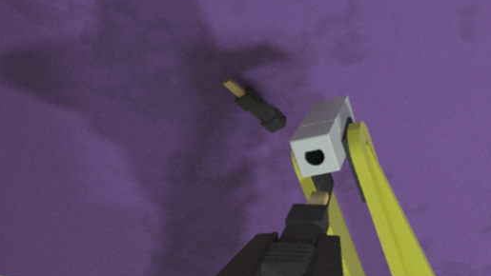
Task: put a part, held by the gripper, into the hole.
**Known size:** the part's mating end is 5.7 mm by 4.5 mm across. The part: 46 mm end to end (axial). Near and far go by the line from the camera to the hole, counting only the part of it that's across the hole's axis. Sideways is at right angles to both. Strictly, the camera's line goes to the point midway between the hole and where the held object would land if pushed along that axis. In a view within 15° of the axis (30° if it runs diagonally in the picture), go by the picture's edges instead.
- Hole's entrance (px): (314,156)
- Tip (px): (319,195)
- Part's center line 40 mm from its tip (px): (289,265)
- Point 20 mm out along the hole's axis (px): (301,181)

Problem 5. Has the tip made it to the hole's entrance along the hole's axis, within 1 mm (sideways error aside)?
No
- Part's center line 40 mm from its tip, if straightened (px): (289,265)

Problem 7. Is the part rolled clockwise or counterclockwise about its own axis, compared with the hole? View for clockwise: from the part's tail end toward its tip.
Clockwise

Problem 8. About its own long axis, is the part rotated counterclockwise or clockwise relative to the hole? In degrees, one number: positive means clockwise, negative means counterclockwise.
+14

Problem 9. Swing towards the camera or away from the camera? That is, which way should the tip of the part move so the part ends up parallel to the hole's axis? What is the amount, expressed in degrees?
0°

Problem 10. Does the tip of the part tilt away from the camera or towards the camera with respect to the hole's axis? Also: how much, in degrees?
0°

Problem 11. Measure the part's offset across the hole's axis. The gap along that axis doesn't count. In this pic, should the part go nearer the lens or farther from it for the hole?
Nearer

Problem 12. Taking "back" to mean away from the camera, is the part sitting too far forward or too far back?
too far back
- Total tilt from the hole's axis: 0°
